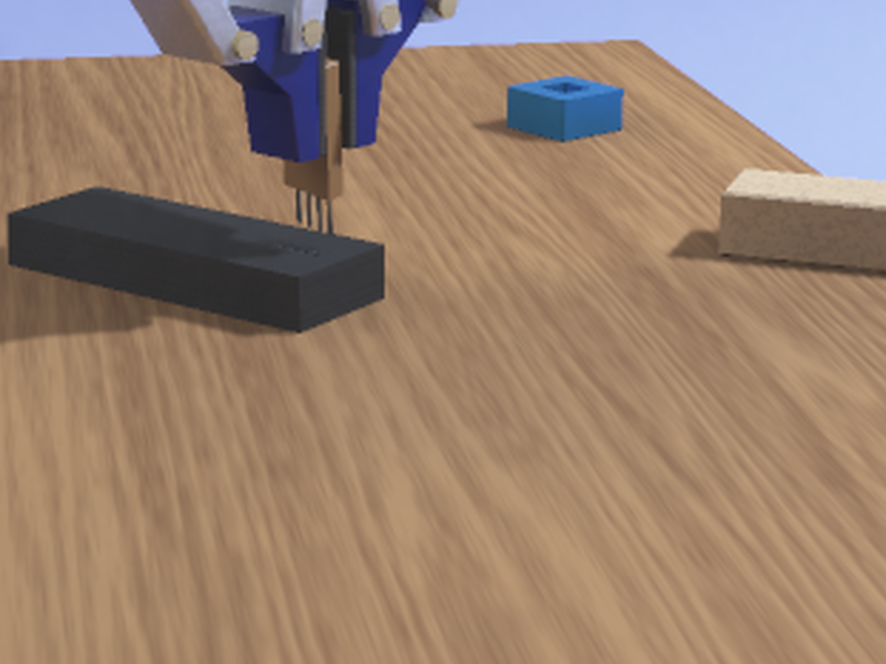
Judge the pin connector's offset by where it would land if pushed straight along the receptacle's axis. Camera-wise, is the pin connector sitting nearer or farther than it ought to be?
farther

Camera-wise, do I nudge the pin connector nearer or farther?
nearer

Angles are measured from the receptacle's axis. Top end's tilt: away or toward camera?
toward

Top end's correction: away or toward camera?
away

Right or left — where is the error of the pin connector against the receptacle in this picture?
Right
